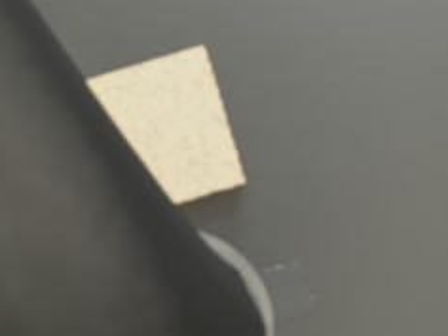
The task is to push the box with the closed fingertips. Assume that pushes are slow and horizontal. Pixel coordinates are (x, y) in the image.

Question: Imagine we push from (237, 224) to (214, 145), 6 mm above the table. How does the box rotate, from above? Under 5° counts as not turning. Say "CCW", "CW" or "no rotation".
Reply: CCW
